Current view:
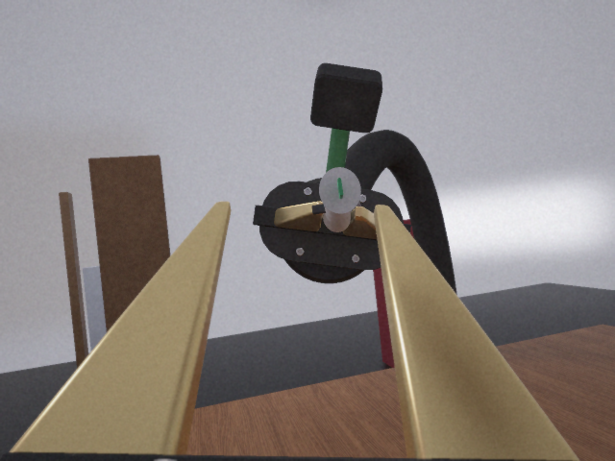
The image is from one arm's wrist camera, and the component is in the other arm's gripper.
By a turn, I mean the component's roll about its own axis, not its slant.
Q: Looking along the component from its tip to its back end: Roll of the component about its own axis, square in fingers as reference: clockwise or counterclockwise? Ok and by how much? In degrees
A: Counterclockwise, 15.0°
